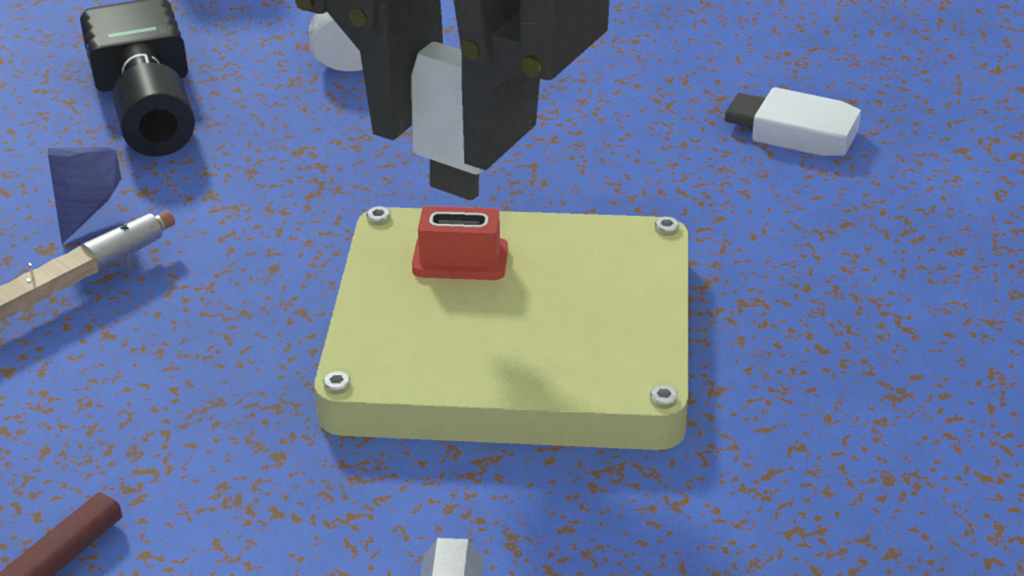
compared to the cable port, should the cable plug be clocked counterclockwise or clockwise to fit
counterclockwise

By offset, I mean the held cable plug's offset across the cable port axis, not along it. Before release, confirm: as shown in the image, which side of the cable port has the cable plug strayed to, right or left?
Left

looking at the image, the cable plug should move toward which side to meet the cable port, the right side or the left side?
the right side

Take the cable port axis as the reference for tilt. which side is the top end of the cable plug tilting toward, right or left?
right

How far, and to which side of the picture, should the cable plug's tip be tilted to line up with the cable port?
2° to the right

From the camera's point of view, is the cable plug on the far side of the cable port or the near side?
The near side

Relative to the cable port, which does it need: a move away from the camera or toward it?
away

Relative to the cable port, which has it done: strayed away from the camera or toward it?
toward
